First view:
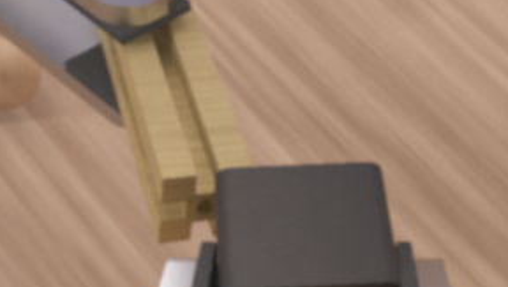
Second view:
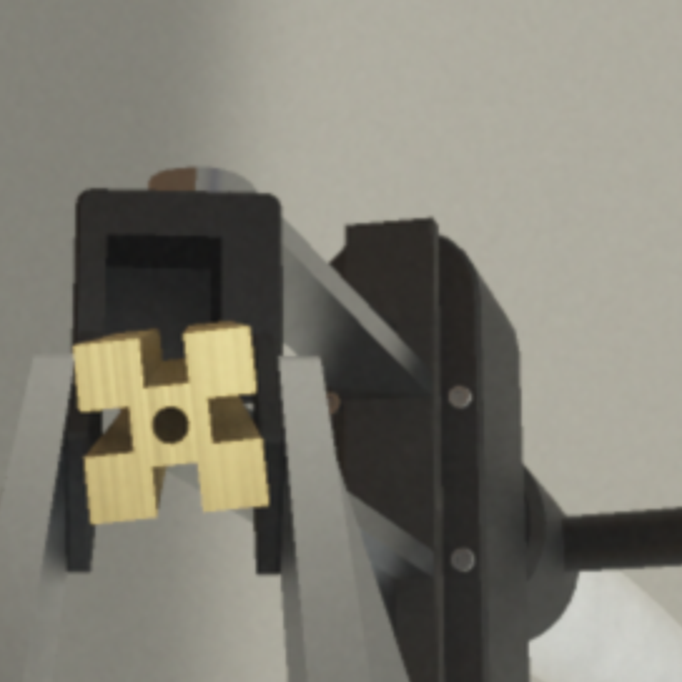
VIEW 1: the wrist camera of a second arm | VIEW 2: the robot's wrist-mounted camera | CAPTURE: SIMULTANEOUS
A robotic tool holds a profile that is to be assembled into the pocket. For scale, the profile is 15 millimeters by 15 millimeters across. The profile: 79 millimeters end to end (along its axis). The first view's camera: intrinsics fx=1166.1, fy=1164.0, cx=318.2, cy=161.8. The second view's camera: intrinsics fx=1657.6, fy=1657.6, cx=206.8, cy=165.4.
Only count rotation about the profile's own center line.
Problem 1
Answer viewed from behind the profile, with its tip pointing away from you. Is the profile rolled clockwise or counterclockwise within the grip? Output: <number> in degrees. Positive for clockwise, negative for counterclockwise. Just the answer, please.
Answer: -7
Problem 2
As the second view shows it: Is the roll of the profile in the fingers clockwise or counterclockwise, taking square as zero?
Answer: Counterclockwise
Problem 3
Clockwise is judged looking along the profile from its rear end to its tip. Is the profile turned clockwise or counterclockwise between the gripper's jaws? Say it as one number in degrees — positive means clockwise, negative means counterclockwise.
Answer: -7
